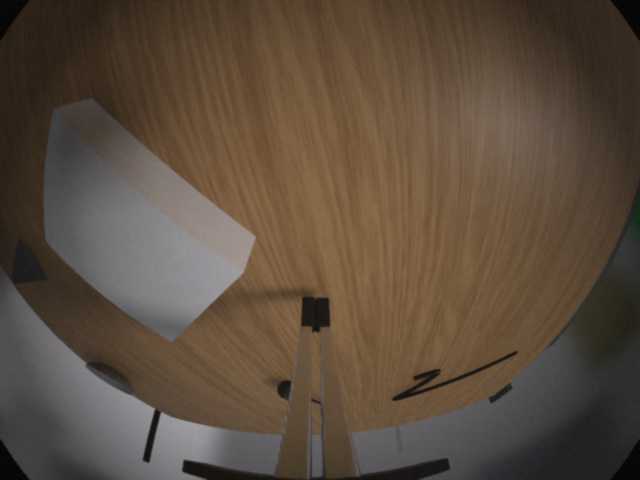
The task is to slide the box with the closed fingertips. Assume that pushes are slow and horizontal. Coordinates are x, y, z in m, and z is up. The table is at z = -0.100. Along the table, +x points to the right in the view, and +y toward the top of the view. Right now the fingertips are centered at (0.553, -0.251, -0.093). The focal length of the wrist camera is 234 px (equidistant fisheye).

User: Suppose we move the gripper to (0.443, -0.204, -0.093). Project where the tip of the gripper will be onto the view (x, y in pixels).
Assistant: (134, 239)

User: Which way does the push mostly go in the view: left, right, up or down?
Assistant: left

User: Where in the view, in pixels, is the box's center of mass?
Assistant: (120, 239)

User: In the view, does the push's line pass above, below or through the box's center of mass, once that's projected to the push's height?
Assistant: Through it

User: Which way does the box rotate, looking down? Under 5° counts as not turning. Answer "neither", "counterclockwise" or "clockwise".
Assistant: neither
